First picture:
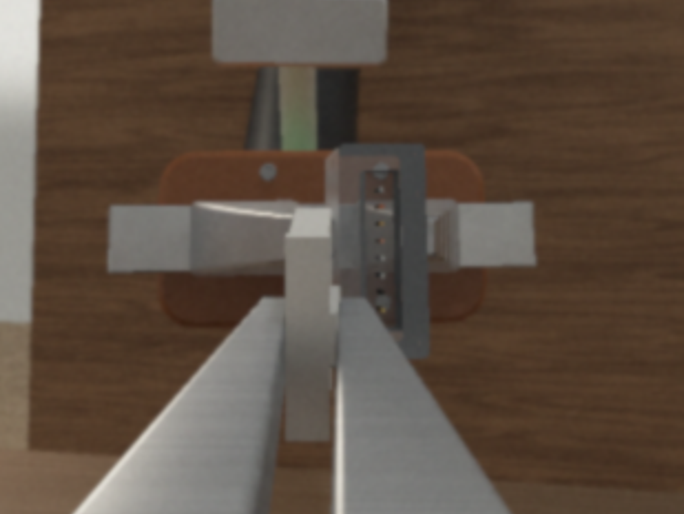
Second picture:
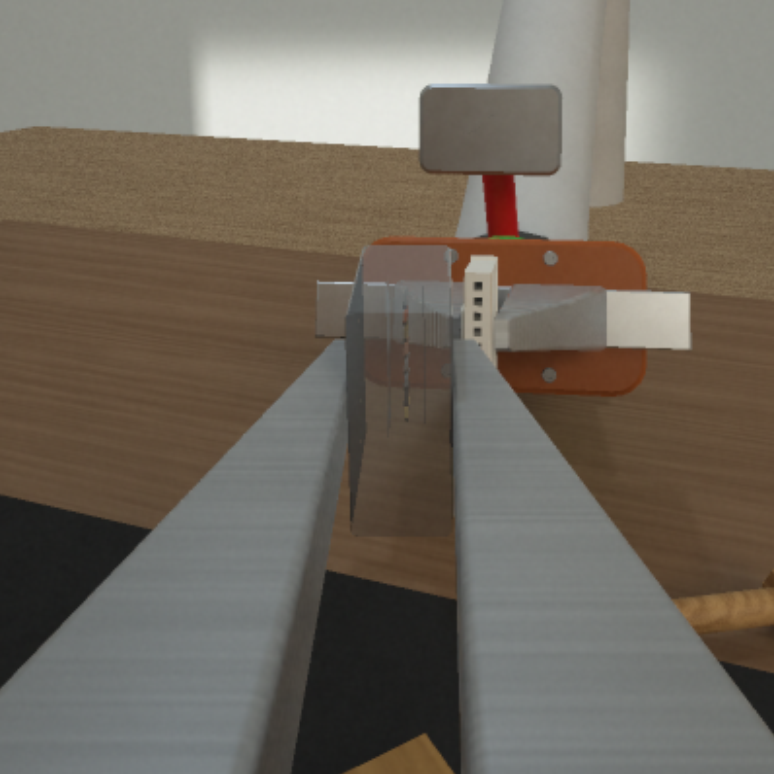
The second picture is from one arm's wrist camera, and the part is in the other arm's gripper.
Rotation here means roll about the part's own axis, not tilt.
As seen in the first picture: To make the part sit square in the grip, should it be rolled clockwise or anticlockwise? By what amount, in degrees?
0°
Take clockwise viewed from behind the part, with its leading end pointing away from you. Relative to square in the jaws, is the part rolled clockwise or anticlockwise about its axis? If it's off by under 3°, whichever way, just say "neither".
neither
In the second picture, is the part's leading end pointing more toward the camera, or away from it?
Toward
